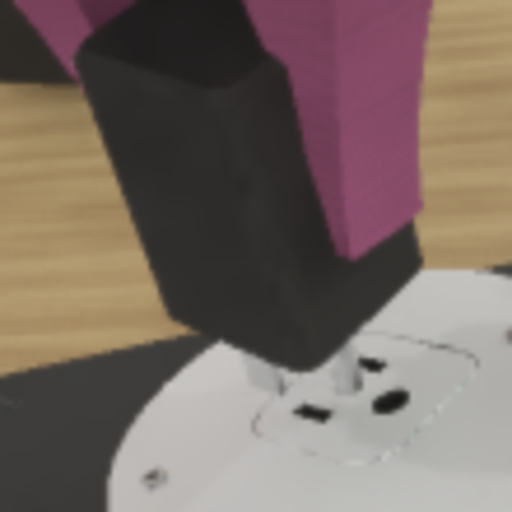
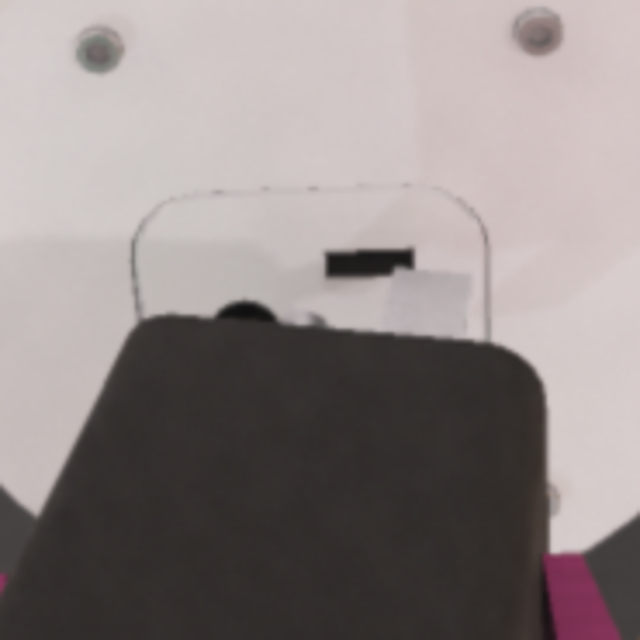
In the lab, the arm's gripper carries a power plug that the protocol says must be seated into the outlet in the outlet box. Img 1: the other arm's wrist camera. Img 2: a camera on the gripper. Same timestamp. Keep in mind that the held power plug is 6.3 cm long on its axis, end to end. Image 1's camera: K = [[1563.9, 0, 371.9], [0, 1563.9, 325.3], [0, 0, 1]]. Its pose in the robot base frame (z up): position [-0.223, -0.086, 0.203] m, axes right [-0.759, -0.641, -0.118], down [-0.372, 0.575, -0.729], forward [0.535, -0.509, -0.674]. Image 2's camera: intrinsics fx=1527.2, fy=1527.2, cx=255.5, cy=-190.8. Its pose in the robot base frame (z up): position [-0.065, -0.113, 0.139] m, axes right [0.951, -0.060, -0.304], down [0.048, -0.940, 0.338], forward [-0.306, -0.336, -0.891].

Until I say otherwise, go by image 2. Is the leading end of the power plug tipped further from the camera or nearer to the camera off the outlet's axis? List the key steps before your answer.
If it were straight, the power plug would be seen about 39° from end-on
It's seen about 38° from end-on
Its rear end leans 39 - 38 = 1° nearer to the camera, so its leading end points further from the camera
Answer: further
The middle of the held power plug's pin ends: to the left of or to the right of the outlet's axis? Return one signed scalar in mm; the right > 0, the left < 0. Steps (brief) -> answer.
Leading end at [376, 336], outlet at [313, 327]
Gap along the axis ≈ 4.3 mm
Pushed straight in, it lands at [373, 303]
Its miss has a component of 61.4 px to the right
Scale that way ≈ 11.57 px/mm
Offset = 61.4 / 11.57 = 5.3 mm
Answer: +5.3
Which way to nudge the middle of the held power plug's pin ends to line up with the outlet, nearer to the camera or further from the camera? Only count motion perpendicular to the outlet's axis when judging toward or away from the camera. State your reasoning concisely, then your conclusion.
Image 2: leading end at [376, 336], outlet at [313, 327]
Image 1: leading end at [320, 374], outlet at [363, 394]
Let g be the gap along the axis, d the offset away from image 2's camera, and s the offset to the right in image 2
s ≈ 5.3 mm
In image 2 it looks 0.7 mm out along the axis: 0.62 g + 0.78 d - 0.02 s = 0.7
In image 1 it looks -4.9 mm across the axis (right is positive): 0.83 d - 0.56 s = -4.9
Solving: g = 4.2 mm, d = -2.3 mm
Answer: further
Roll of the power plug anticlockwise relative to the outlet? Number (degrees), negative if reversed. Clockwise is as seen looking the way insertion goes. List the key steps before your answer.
Across its leading end, its midline runs from [280, 328] to [474, 345]
Matched to the outlet, that would run from [280, 326] to [474, 346]
So it's rolled about 1° anticlockwise
Answer: +1
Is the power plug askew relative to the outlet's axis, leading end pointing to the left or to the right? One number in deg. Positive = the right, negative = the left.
+12
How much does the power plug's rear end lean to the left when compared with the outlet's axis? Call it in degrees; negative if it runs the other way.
+12
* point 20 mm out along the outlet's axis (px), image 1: [318, 287]
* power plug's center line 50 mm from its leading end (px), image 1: [239, 101]
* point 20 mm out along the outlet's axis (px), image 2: [315, 503]
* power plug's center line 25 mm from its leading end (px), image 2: [316, 566]
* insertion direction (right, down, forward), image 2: [0.03, -0.34, 0.94]
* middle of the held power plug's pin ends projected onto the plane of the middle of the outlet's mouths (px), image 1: [329, 396]
